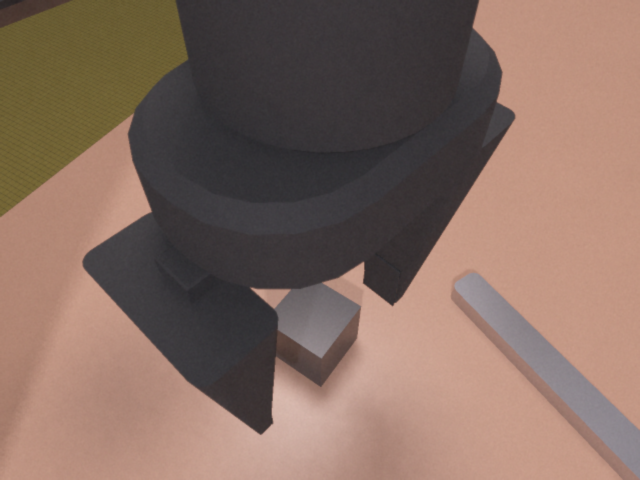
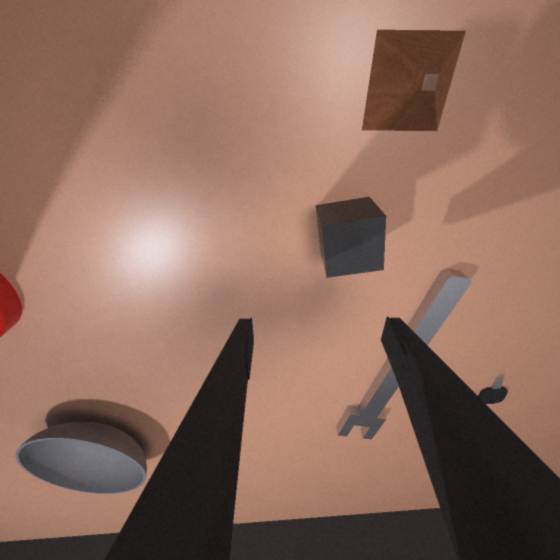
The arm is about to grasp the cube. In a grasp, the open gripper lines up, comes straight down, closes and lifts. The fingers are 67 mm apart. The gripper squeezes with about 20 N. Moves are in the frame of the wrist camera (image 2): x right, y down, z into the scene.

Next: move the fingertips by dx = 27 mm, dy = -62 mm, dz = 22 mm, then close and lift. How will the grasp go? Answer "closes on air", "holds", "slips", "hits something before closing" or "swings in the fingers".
holds

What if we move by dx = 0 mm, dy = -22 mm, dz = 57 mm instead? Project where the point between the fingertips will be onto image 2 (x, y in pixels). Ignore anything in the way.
(307, 284)

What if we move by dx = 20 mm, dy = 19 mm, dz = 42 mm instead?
(338, 346)
